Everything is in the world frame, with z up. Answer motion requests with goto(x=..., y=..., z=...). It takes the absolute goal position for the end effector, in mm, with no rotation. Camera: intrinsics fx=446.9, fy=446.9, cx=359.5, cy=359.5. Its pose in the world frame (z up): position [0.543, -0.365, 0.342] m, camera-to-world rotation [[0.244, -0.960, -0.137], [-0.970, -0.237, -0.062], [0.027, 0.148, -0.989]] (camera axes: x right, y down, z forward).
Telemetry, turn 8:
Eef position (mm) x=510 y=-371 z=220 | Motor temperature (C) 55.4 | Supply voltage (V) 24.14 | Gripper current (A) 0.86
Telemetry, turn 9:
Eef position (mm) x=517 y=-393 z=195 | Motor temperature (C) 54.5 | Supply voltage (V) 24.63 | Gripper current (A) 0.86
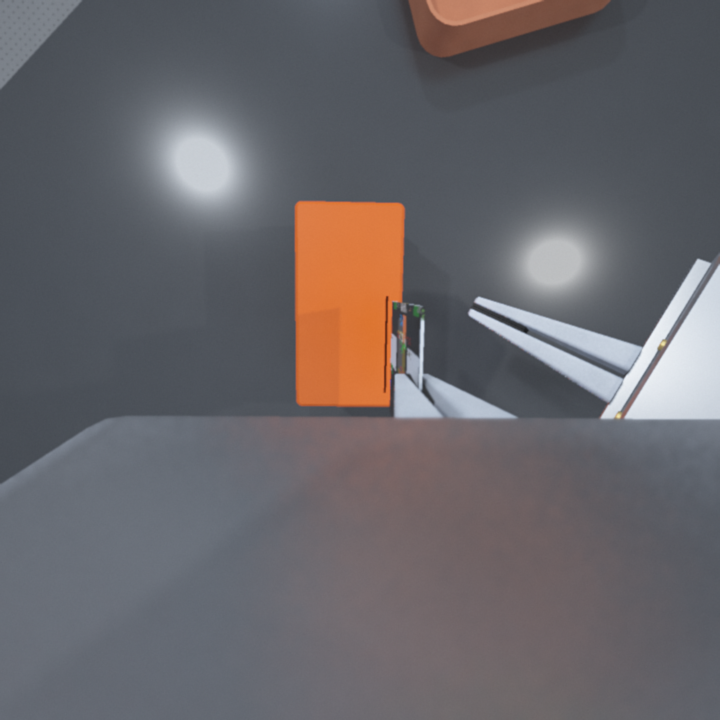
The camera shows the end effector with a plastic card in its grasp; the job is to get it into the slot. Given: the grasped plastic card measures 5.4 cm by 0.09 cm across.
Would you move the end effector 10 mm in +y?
goto(x=517, y=-383, z=195)
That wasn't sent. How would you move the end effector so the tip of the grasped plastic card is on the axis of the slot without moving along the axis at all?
goto(x=519, y=-392, z=195)
